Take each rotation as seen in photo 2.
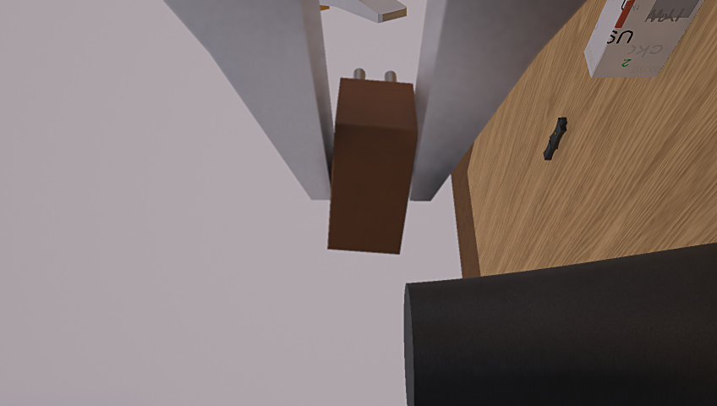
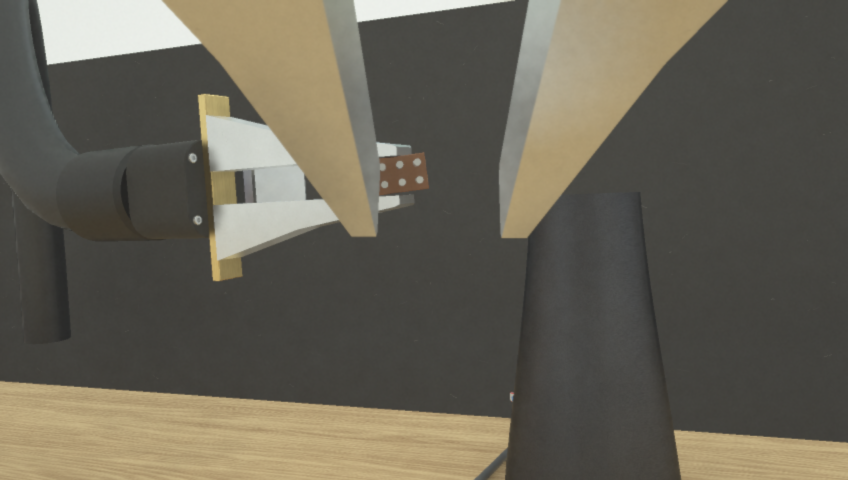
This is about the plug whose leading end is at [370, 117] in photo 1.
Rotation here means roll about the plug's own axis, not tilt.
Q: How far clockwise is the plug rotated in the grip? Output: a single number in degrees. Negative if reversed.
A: -5
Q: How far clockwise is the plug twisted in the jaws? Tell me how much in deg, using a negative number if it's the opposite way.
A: -5
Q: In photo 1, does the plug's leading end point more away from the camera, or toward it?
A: away
